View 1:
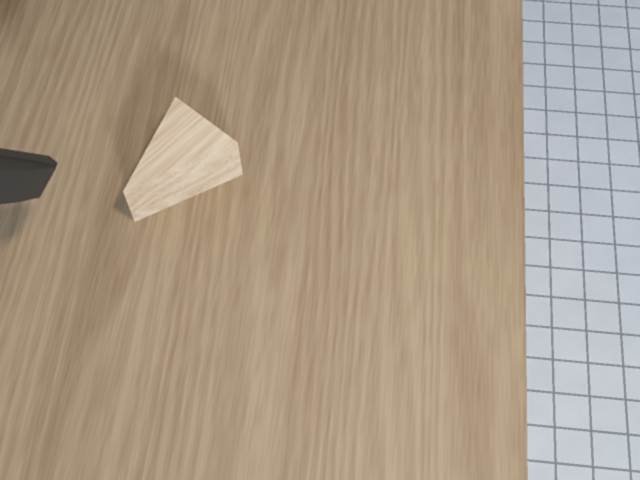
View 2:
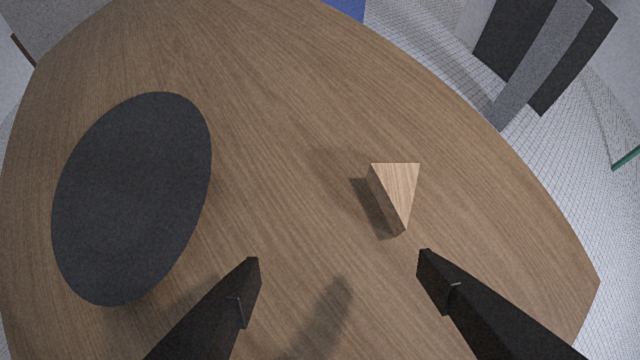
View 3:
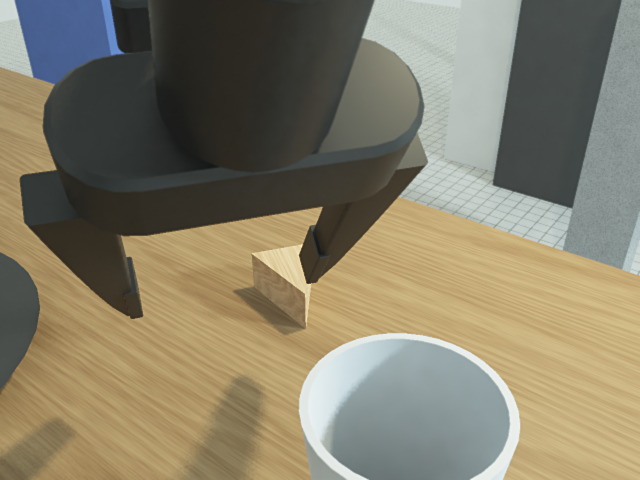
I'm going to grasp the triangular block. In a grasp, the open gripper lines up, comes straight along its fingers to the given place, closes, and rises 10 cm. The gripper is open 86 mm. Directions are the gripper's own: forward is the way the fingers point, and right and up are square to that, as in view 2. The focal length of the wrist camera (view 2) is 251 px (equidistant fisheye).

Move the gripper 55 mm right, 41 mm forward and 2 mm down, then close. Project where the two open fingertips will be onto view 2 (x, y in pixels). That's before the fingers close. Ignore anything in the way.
(352, 240) and (462, 230)

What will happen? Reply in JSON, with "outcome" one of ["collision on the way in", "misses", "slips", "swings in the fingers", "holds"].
{"outcome": "misses"}

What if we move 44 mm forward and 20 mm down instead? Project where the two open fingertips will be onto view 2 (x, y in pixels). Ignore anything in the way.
(275, 263) and (393, 258)

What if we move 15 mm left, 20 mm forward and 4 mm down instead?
(245, 260) and (383, 256)

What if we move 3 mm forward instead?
(261, 268) and (415, 260)

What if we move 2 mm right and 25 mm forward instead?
(271, 250) and (406, 244)

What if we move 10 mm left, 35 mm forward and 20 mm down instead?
(260, 270) and (383, 265)

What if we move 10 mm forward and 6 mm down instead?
(265, 271) and (410, 264)

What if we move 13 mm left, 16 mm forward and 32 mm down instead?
(252, 299) and (383, 295)

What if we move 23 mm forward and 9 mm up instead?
(266, 239) and (405, 233)
